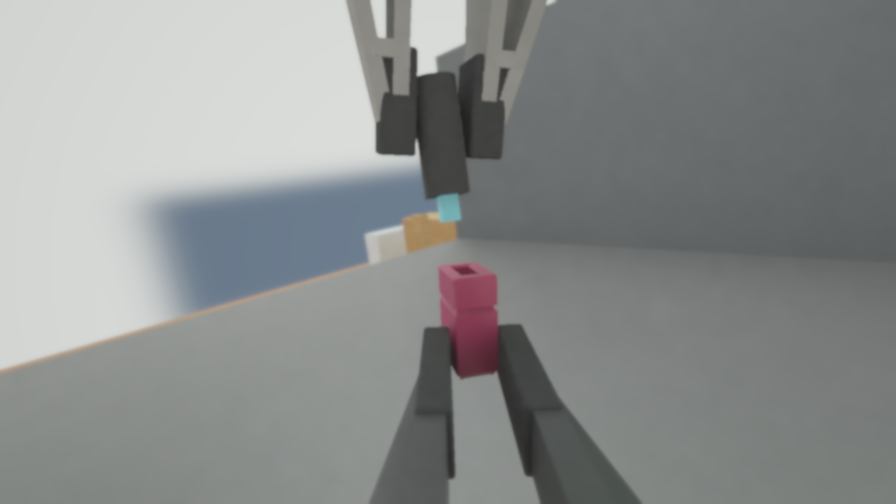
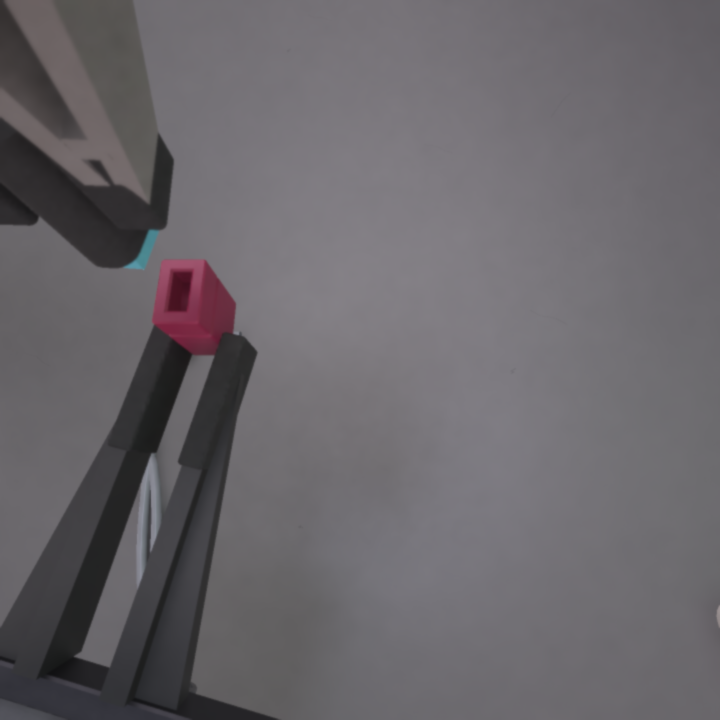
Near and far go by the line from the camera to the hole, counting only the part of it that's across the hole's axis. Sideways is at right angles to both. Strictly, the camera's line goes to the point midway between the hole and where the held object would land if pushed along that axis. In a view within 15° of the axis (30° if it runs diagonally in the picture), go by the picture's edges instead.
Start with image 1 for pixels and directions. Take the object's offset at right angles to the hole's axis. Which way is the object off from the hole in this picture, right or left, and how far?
Left, 3 mm
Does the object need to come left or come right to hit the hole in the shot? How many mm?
Right, 3 mm
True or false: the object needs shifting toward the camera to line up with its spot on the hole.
True
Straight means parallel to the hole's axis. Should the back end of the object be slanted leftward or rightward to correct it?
It should be slanted rightward.
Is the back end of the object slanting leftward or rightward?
It slants leftward.
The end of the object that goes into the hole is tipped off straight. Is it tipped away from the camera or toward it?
toward
